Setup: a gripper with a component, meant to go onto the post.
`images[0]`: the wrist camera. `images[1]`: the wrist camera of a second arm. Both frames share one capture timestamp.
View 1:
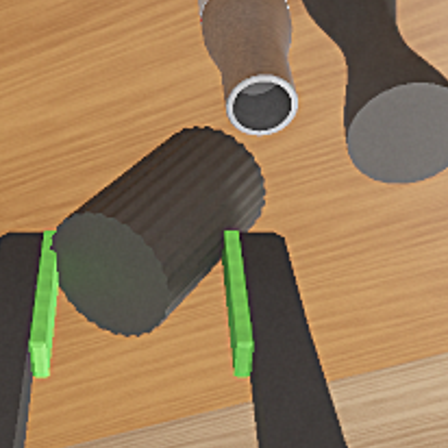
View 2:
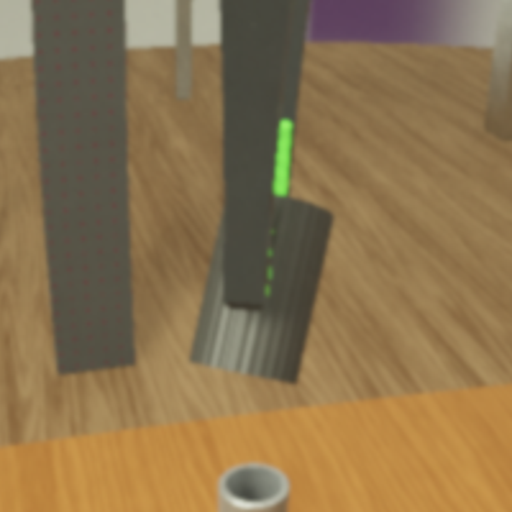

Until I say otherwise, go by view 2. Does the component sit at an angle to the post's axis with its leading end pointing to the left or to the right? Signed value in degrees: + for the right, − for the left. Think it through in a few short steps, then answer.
Leading end at x=242, y=373
30 mm back along its center line: x=280, y=206
If it were straight, that would be at x=246, y=210
The difference has a component of 34.3 px to the right
At about 6.06 px/mm, that's 34.3 / 6.06 = 5.7 mm
Its tail end leans asin(5.7 / 30) = 11° that way, so its leading end points to the left
=> -11
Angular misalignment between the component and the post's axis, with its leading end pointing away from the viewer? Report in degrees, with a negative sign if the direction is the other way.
-31
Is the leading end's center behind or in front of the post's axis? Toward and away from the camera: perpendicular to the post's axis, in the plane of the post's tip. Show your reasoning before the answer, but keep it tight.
View 2: leading end at x=242, y=373, post at x=254, y=483
View 1: leading end at x=210, y=181, post at x=262, y=106
Let g be the gap along the axis, d the offset away from view 2's camera, and s the offset to the right in view 2
s ≈ -2.4 mm
In view 2 it looks 19.0 mm out along the axis: 0.8 g + 0.6 d + 0.01 s = 19.0
In view 1 it looks -10.2 mm across the axis (right is positive): -0.99 d + 0.13 s = -10.2
Solving: g = 16.3 mm, d = 10.0 mm
=> behind
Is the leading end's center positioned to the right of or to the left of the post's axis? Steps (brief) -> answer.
Leading end at x=242, y=373, post at x=254, y=483
Gap along the axis ≈ 16.3 mm
Pushed straight on, it lands at x=241, y=450
Its miss has a component of 13.5 px to the left
Scale that way ≈ 5.61 px/mm
Offset = 13.5 / 5.61 = 2.4 mm
=> left
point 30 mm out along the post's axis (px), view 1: x=284, y=220
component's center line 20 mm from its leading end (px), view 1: x=146, y=240
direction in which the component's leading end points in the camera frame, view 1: [0.52, -0.42, 0.75]
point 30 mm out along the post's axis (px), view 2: x=258, y=330
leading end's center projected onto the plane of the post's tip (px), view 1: x=205, y=123
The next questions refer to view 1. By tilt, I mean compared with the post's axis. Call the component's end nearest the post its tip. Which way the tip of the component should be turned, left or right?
It should be turned to the left.
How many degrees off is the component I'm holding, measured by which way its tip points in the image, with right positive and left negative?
29°
